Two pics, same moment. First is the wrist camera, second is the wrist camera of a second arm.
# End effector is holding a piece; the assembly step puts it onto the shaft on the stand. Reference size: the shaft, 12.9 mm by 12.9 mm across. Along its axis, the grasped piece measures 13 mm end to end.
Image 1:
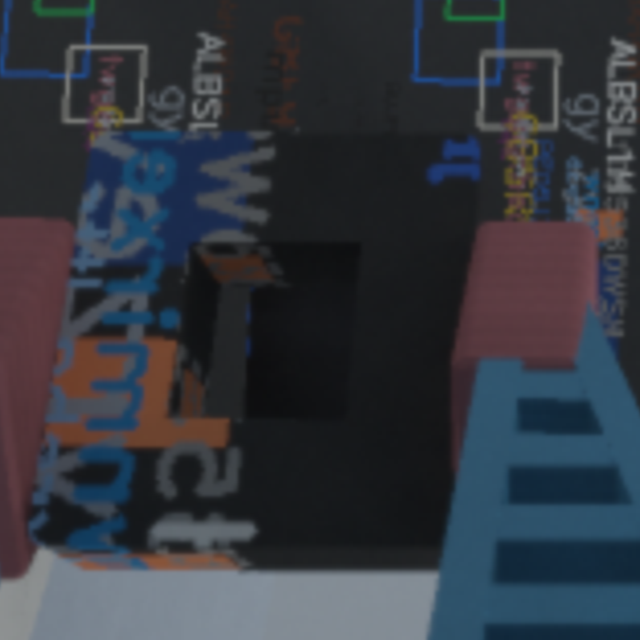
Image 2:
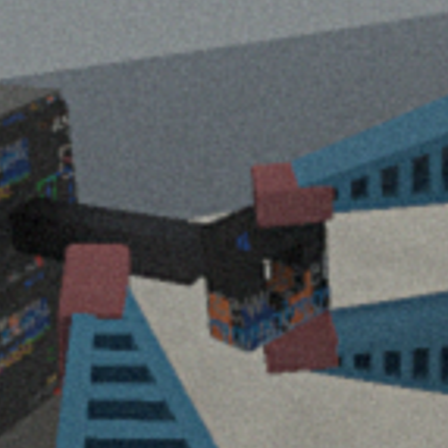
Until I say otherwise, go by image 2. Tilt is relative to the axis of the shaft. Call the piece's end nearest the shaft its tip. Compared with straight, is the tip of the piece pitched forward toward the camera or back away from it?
The tip is pitched back away from the camera.

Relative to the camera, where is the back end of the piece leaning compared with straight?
Toward the camera

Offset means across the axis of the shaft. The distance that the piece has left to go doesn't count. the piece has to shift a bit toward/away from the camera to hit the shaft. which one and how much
away, 1.2 mm

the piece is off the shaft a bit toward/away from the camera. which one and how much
toward, 1.2 mm

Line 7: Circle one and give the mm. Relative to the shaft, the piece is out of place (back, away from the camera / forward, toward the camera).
Forward, toward the camera, 1.2 mm

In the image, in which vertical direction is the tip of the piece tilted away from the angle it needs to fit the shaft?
Up

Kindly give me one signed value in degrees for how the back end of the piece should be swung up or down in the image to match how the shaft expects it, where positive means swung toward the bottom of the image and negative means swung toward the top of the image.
-7°
